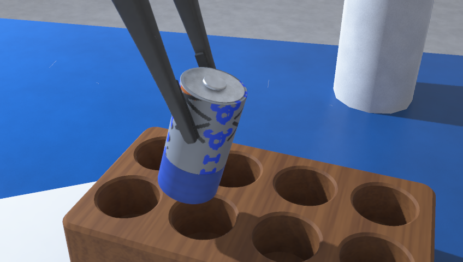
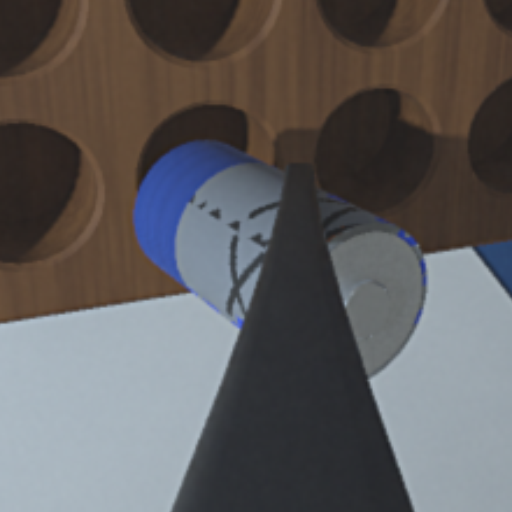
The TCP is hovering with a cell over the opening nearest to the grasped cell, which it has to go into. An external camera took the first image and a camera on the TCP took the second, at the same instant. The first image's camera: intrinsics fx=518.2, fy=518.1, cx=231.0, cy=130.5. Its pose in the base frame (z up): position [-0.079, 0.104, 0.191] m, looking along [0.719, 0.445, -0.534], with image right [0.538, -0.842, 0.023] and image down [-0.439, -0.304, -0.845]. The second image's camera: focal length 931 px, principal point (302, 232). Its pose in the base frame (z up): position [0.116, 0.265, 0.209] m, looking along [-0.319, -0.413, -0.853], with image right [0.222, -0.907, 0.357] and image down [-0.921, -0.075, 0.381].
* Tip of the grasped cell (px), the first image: (187, 183)
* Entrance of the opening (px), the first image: (203, 214)
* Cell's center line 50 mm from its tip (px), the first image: (214, 84)
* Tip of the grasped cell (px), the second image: (197, 207)
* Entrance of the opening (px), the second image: (211, 174)
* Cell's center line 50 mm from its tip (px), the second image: (360, 308)
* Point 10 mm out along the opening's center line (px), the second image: (225, 191)
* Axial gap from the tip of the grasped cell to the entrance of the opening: 16 mm
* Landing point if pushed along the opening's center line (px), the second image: (177, 179)
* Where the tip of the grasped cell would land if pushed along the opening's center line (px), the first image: (188, 211)
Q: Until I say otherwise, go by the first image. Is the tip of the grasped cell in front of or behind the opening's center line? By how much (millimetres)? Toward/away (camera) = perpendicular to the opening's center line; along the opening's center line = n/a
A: Behind, 3 mm
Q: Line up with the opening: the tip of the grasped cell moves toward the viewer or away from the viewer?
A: Toward
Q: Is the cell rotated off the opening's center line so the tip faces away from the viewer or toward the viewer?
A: Away
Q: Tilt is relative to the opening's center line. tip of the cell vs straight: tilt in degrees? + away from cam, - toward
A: +4°
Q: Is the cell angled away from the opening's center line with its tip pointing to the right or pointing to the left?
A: Left
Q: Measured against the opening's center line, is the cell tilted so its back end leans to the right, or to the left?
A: Right
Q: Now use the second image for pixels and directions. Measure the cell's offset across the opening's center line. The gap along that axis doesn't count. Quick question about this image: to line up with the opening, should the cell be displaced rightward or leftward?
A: It should be displaced rightward.
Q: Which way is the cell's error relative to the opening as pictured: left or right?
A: Left
